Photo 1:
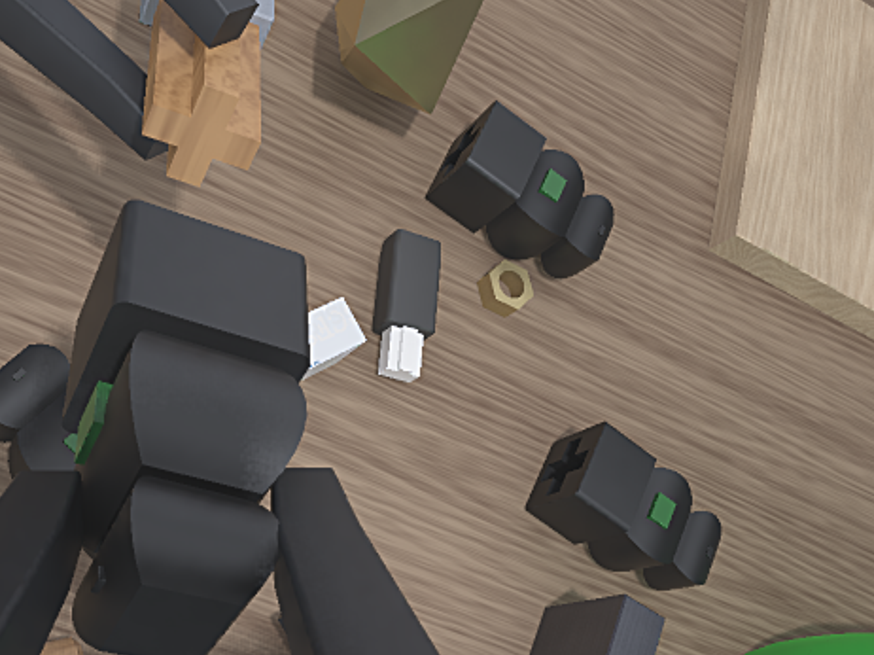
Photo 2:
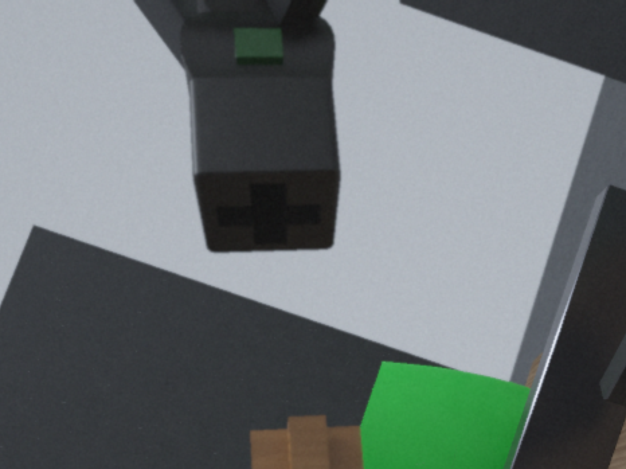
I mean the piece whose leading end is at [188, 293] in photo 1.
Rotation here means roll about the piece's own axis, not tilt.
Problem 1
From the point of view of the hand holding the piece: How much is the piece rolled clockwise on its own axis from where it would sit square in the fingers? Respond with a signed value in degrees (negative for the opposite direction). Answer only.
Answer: 23

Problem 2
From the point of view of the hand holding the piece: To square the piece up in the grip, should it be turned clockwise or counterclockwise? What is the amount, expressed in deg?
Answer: Counterclockwise, 23 degrees

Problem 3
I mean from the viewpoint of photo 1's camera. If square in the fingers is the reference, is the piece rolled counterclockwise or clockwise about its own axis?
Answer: Clockwise

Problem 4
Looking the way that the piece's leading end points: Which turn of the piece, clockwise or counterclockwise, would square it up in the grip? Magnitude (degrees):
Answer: Counterclockwise, 23 degrees
